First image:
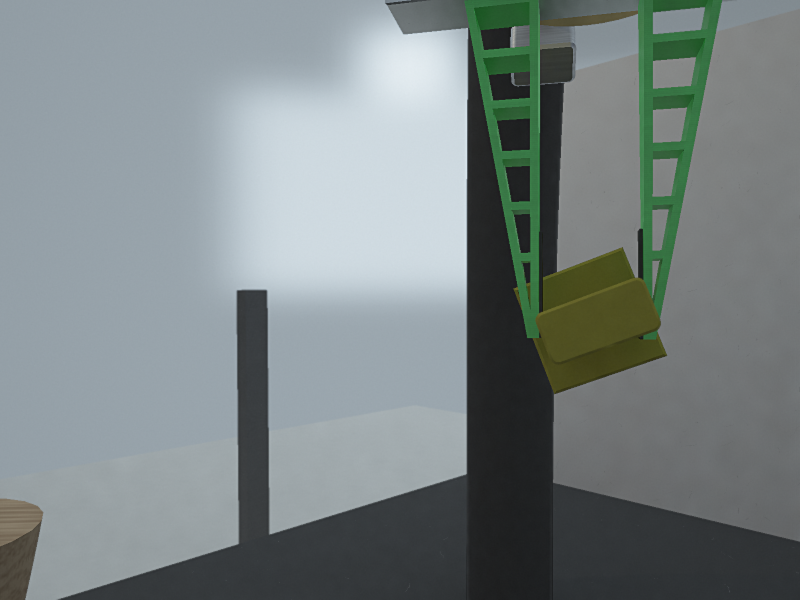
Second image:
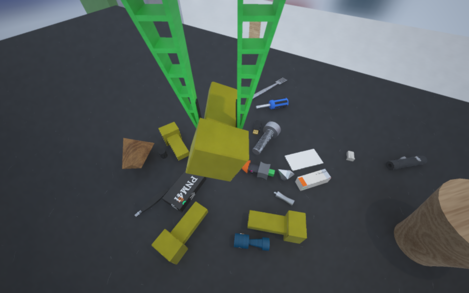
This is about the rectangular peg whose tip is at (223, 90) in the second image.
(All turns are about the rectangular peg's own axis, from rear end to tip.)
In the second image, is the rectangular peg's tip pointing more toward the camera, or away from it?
away

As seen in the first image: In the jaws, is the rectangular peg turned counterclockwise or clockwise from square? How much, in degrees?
counterclockwise, 21°
